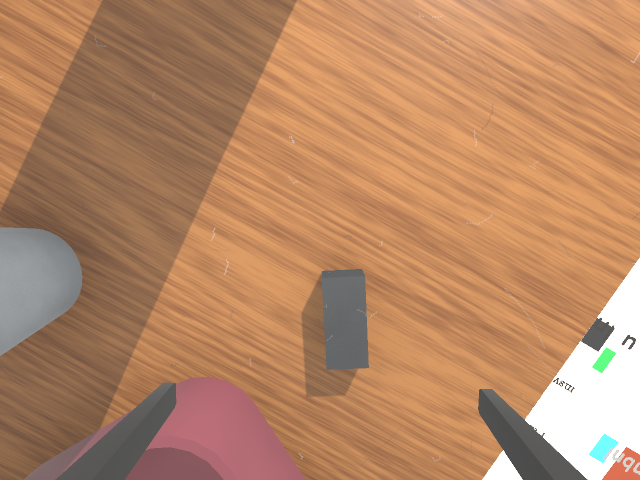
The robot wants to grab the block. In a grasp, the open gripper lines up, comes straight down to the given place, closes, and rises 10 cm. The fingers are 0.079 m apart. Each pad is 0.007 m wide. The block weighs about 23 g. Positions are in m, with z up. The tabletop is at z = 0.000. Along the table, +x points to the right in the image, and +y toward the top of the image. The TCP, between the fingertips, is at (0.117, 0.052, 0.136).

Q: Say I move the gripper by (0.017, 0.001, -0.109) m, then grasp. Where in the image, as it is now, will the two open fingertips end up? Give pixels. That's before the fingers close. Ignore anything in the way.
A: (284, 291) and (434, 293)

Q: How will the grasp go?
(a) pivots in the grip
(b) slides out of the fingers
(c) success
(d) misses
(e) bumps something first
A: d

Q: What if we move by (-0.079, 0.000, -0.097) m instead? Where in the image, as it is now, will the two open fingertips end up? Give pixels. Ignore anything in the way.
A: (93, 296) and (248, 299)

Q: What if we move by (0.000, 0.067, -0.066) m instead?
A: (230, 155) and (425, 157)

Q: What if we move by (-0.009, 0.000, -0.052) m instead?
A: (202, 327) and (405, 331)
